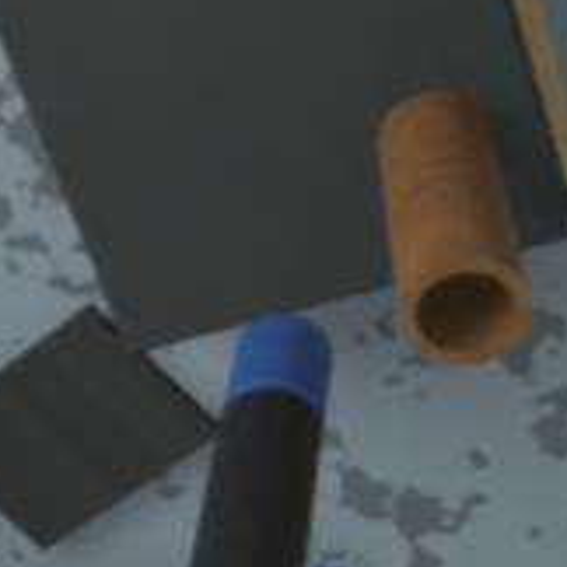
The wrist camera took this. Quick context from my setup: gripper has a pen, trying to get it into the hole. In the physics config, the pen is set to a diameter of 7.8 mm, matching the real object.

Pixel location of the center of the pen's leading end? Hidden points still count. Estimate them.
(284,349)
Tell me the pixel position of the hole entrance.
(465,313)
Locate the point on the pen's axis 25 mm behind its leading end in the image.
(257,510)
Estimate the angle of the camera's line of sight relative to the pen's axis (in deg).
29°
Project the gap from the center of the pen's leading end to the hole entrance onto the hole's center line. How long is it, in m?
0.015 m
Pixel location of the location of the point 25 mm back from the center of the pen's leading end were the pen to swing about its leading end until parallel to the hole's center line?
(290,523)
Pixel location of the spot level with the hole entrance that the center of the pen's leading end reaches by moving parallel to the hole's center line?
(281,263)
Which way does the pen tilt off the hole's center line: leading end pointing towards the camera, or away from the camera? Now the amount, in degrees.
away, 3°
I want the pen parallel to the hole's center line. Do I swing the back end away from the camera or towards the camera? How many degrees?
away, 3°
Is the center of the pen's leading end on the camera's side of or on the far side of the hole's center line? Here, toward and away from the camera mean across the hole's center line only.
camera's side
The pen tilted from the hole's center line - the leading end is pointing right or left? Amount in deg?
right, 5°
